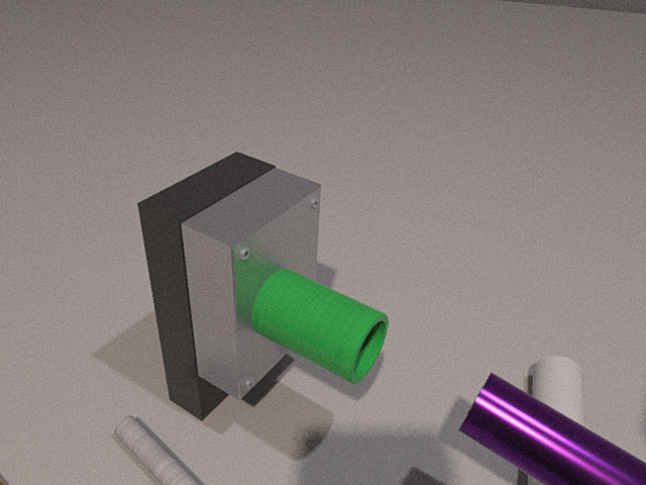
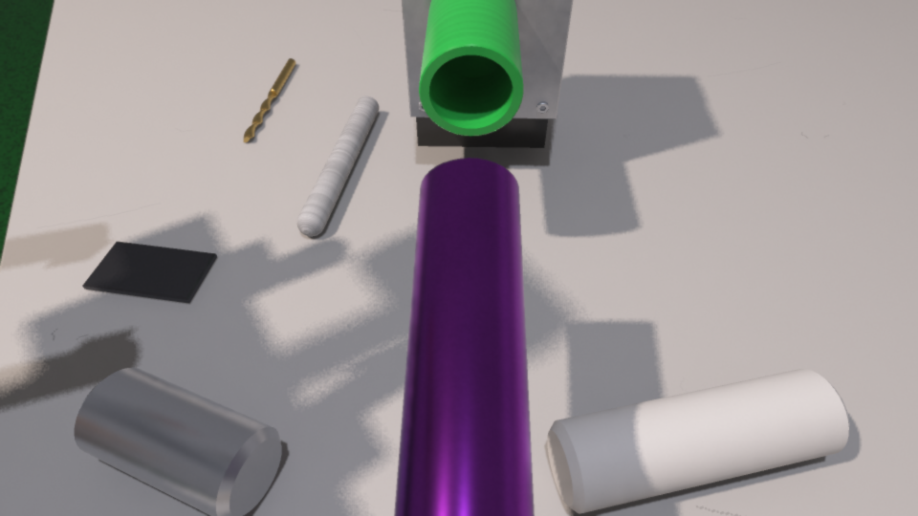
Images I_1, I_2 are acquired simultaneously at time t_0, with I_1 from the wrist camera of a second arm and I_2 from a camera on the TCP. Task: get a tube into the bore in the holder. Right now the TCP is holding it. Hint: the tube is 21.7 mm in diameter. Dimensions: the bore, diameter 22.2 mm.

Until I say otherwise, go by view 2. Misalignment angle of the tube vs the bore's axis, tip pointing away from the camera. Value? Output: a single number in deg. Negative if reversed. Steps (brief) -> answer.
If it were straight, the tube would be seen about 42° from end-on
It's seen about 50° from end-on
Its rear end leans 50 - 42 = 8° further from the camera, so its tip points nearer to the camera
=> -8
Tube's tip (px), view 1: (474, 400)
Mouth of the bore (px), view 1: (370, 349)
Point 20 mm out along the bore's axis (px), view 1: (421, 374)
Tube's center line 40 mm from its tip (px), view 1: (596, 475)
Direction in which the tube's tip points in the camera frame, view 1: [-0.82, -0.46, 0.34]
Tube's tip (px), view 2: (469, 192)
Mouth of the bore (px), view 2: (471, 93)
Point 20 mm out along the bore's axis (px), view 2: (470, 139)
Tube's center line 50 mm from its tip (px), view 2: (465, 416)
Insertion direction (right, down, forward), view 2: [0.03, -0.74, 0.67]
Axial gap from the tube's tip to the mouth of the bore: 39.1 mm
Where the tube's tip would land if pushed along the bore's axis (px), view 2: (471, 93)
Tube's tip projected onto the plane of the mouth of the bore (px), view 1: (370, 348)
